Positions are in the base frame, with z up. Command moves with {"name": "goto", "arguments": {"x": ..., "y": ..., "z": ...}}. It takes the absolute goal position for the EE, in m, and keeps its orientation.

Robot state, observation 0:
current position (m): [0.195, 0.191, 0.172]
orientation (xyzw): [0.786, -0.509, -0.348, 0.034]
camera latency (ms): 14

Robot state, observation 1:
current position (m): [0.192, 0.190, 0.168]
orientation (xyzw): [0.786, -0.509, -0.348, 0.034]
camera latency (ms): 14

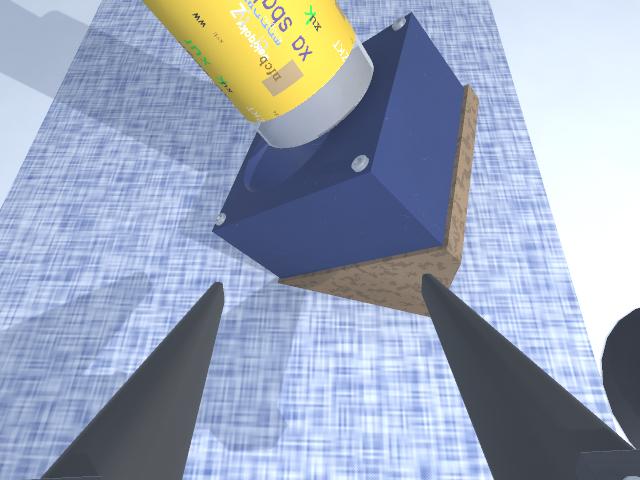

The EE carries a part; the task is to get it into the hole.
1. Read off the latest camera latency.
14 ms
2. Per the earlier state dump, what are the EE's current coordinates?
[0.192, 0.190, 0.168]
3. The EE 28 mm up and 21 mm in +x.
{"name": "goto", "arguments": {"x": 0.213, "y": 0.190, "z": 0.196}}
